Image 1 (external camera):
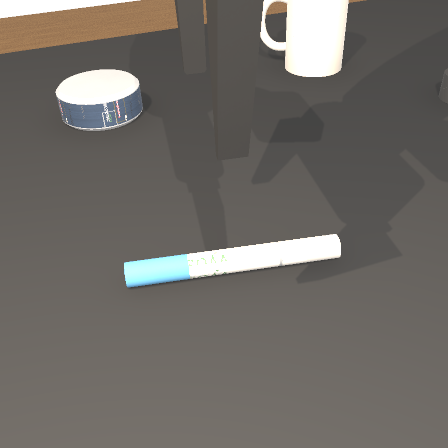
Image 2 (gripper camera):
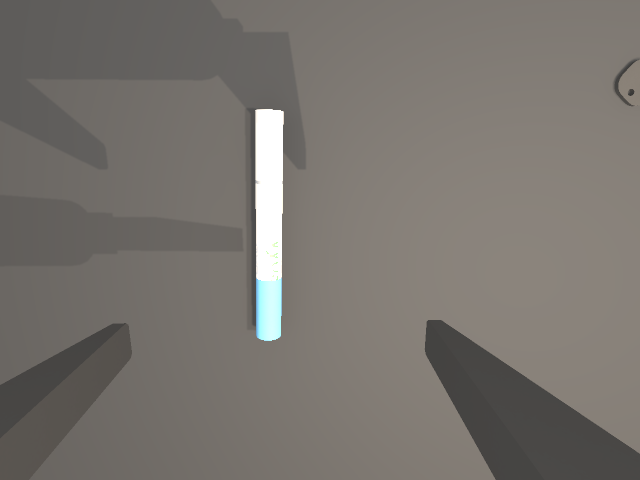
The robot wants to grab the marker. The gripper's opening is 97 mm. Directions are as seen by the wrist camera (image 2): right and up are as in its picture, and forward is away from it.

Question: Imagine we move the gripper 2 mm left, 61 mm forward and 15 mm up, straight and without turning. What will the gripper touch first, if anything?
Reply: Nothing
